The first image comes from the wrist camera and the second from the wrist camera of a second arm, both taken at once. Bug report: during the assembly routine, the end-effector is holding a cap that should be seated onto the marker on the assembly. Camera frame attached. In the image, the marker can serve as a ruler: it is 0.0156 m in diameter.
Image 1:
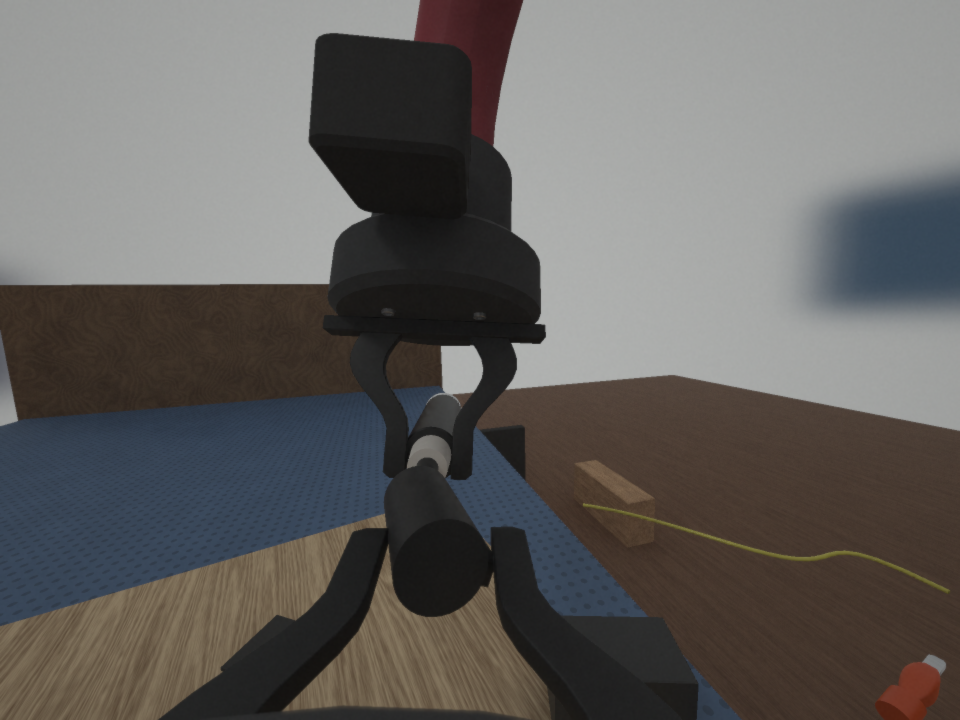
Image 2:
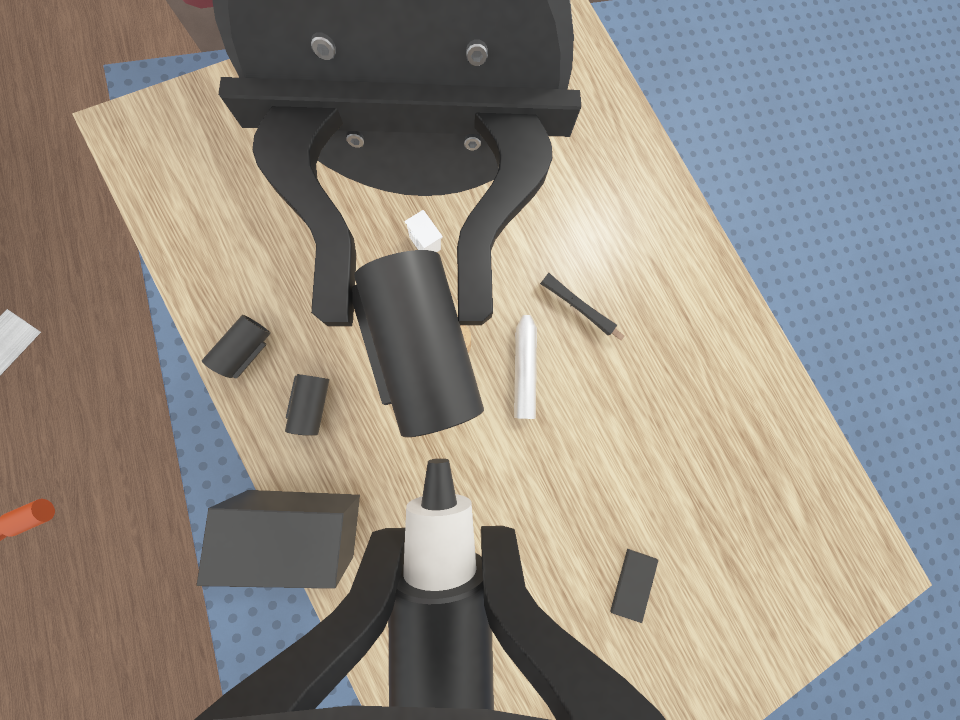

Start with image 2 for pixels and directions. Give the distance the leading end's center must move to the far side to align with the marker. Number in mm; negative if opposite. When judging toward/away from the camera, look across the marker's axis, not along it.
-2.6
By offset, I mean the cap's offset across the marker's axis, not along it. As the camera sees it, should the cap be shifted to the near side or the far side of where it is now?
the near side
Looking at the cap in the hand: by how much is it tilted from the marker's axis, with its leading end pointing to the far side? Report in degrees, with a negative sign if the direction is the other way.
+2
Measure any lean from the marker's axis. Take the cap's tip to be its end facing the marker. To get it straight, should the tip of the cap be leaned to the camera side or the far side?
Lean it 2° to the camera side.
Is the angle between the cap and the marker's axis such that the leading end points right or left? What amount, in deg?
15° right
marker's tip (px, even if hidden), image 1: (424, 478)
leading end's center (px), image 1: (417, 498)
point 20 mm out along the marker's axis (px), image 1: (415, 508)
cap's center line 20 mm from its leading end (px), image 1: (428, 529)
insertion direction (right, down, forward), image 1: [-0.04, -0.06, 1.00]
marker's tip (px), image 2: (438, 460)
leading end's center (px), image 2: (443, 422)
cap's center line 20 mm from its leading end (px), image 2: (418, 337)
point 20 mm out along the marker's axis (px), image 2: (437, 369)
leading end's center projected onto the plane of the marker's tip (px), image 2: (443, 457)
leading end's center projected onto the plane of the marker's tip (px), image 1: (420, 486)
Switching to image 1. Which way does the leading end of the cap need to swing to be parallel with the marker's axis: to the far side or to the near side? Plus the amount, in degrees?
7° to the near side
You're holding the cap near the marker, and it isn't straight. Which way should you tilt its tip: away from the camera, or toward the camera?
toward
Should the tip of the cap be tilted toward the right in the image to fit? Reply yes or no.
yes
